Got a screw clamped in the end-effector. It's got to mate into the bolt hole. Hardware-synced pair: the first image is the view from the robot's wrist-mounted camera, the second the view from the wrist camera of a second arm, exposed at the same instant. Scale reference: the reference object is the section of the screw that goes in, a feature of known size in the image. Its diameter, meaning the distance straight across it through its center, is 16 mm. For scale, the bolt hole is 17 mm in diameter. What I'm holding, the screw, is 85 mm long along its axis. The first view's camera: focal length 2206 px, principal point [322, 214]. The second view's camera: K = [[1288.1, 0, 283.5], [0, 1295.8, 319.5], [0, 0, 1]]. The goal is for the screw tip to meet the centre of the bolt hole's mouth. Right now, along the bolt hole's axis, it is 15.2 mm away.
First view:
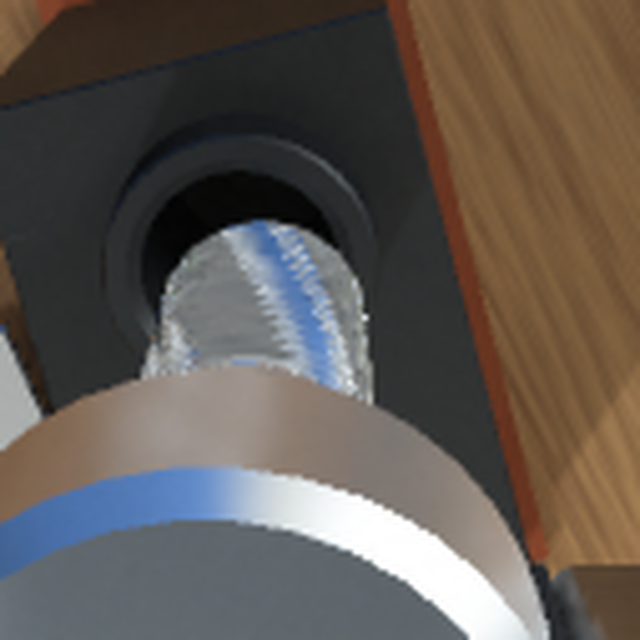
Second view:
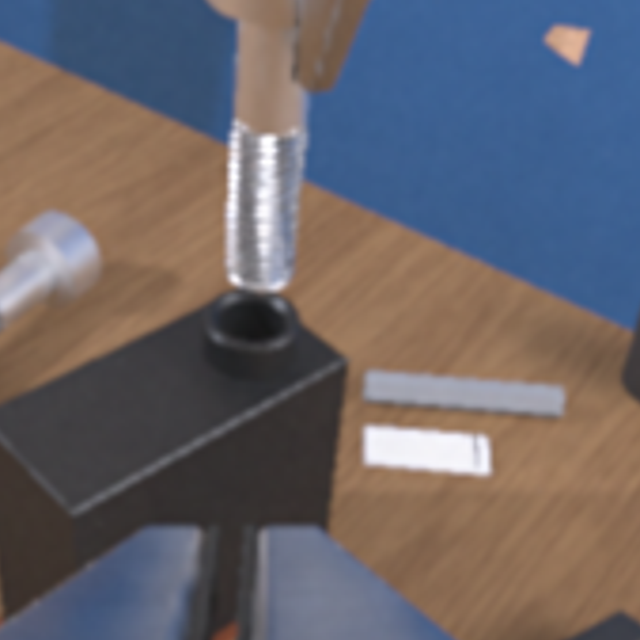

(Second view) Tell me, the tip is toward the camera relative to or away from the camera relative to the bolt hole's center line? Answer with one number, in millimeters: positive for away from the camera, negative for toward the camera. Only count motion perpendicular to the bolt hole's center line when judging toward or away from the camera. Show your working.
The second view: tip at [259, 271], bolt hole at [252, 316]
The first view: tip at [263, 316], bolt hole at [239, 271]
Let g be the gap along the axis, d the offset away from the second view's camera, and s the offset to the right in the second view
s ≈ 1.1 mm
In the second view it looks 10.4 mm out along the axis: 0.77 g + 0.63 d = 10.4
In the first view it looks 2.3 mm across the axis (right is positive): -0.94 d + 0.34 s = 2.3
Solving: g = 15.2 mm, d = -2.0 mm
So: -2.0
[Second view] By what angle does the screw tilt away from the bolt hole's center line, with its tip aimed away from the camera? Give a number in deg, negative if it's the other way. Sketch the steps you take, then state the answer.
Tip at [259, 271]
50 mm back along its center line: [273, 80]
If it were straight, that would be at [271, 81]
The difference has a component of 1.3 px away from the camera
At about 2.37 px/mm, that's 1.3 / 2.37 = 0.5 mm
Its tail end leans asin(0.5 / 50) = 1° that way, so its tip points toward the camera
So: -1
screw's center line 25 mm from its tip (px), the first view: [253, 409]
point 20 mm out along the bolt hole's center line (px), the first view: [231, 334]
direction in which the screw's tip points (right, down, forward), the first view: [0.00, -0.20, 0.98]
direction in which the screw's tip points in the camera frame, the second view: [-0.07, 0.78, 0.63]
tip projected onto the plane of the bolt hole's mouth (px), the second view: [256, 322]
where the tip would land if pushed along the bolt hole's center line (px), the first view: [267, 270]
